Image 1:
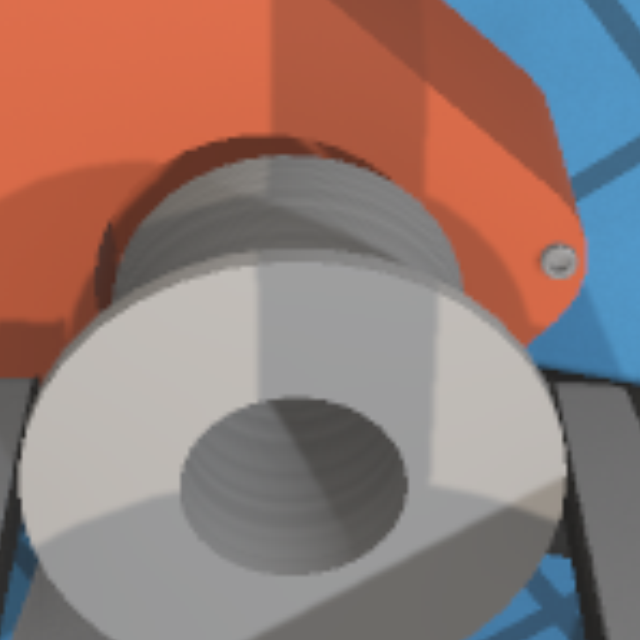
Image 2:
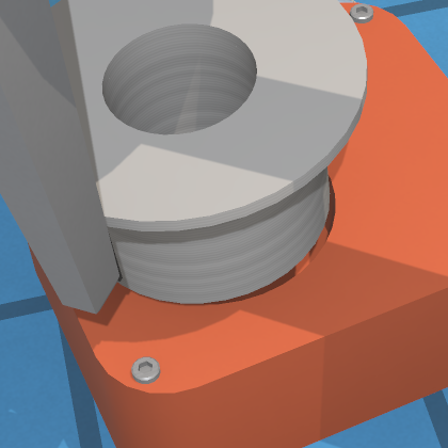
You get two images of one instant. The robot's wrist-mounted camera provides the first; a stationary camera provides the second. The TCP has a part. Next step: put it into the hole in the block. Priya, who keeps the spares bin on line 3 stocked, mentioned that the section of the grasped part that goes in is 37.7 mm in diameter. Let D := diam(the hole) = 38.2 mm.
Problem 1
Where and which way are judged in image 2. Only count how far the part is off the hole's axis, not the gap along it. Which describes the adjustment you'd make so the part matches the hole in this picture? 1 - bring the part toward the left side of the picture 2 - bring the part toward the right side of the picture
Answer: 2
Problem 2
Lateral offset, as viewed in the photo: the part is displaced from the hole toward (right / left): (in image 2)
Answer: Left
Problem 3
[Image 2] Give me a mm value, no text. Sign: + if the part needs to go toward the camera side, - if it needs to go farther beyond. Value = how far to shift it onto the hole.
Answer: -2.1
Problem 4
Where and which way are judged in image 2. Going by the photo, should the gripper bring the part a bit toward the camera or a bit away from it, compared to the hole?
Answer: A bit away from the camera, 2.1 mm.
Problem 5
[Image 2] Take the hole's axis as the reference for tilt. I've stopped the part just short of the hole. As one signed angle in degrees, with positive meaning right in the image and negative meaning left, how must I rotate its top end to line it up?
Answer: 3°
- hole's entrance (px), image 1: (268, 288)
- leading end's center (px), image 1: (288, 304)
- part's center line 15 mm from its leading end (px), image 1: (291, 403)
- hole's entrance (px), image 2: (211, 205)
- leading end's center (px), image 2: (205, 203)
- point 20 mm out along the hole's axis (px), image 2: (201, 112)
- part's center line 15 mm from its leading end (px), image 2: (190, 134)
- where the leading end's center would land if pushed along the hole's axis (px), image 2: (206, 216)
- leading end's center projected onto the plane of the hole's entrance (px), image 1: (288, 286)
